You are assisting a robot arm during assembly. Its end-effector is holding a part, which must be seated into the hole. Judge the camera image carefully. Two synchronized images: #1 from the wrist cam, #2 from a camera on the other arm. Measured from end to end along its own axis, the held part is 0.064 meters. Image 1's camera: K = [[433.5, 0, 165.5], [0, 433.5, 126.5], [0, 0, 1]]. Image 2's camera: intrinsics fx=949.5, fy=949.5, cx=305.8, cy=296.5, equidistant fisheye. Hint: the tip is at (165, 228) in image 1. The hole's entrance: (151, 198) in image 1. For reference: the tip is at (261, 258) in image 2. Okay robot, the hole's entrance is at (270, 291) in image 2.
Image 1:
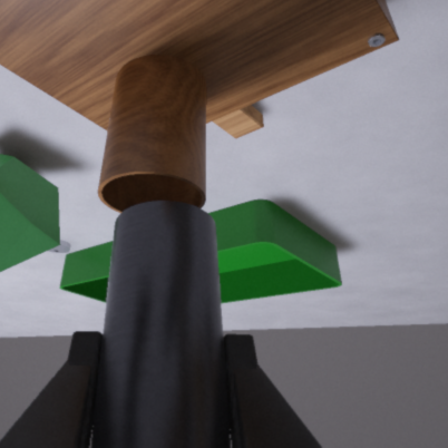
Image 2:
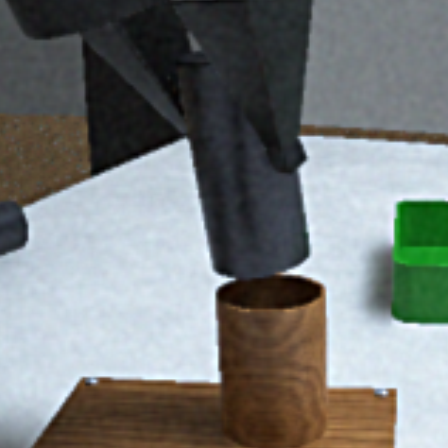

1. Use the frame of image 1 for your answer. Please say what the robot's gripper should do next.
Swing the part's back end 7.3 degrees away from the camera, pivoting on its tip. Shift the part 4.8 mm left. Then slide it straight in.
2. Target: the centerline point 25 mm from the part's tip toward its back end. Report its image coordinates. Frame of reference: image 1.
(163, 313)
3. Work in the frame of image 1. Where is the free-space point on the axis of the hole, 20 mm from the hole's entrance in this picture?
(146, 261)
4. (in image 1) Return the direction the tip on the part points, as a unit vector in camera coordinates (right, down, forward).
[0.02, -0.74, 0.67]
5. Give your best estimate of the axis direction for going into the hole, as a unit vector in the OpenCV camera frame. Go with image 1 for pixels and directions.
[0.06, -0.82, 0.57]
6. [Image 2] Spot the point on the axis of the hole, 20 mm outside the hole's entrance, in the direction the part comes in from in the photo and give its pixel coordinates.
(268, 228)
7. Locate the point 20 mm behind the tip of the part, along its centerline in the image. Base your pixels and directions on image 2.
(251, 196)
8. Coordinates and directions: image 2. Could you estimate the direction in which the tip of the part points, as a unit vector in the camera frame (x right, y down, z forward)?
[0.13, 0.90, 0.40]
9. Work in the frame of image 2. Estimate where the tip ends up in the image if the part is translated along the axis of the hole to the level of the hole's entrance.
(262, 287)
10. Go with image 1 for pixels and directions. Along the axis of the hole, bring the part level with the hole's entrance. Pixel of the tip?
(166, 199)
